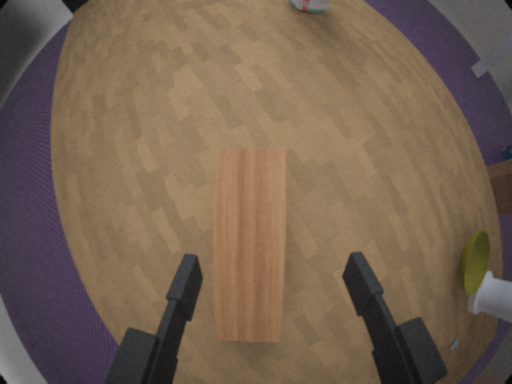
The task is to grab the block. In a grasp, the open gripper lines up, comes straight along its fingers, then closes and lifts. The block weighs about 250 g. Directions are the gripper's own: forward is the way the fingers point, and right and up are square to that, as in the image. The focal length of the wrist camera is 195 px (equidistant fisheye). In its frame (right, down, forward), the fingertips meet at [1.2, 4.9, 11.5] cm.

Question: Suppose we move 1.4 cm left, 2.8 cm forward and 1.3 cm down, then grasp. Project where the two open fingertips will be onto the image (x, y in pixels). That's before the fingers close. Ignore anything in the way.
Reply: [194, 252] and [313, 253]

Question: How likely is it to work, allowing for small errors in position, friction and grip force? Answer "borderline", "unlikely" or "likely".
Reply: borderline
